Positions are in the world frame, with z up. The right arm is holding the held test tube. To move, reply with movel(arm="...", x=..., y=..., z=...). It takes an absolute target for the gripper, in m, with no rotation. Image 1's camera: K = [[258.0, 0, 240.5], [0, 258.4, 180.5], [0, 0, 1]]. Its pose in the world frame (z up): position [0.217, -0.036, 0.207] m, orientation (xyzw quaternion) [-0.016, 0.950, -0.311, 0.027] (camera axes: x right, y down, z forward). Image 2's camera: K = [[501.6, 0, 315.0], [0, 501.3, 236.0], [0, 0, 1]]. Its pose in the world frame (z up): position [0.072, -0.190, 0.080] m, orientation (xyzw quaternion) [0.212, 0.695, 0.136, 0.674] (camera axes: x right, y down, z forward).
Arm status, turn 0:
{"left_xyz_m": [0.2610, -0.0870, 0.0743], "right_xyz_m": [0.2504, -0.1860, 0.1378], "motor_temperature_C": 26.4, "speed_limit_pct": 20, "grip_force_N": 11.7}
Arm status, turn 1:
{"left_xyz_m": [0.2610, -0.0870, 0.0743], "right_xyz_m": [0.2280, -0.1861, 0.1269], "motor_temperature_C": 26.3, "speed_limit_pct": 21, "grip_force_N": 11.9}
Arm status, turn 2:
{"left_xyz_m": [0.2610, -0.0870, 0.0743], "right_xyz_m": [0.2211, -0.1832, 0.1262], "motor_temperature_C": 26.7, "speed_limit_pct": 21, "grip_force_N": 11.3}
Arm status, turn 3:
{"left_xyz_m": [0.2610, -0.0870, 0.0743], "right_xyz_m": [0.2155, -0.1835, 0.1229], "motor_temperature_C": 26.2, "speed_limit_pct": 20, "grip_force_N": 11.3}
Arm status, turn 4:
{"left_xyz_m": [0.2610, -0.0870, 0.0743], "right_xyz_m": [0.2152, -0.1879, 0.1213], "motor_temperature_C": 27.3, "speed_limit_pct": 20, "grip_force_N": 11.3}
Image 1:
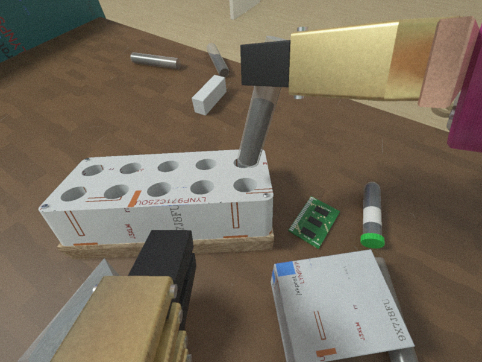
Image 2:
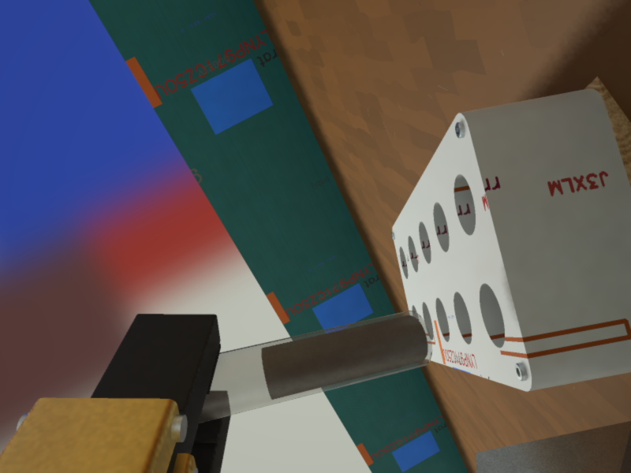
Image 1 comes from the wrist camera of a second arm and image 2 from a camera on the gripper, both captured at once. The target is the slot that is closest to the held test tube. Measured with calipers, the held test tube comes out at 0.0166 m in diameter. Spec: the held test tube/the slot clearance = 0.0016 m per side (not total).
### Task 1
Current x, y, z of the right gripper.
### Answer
[0.2152, -0.1879, 0.1213]

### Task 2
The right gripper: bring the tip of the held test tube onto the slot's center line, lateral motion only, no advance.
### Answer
movel(arm="right", x=0.2179, y=-0.1899, z=0.1206)

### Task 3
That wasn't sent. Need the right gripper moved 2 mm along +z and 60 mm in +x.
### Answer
movel(arm="right", x=0.2752, y=-0.1879, z=0.1233)
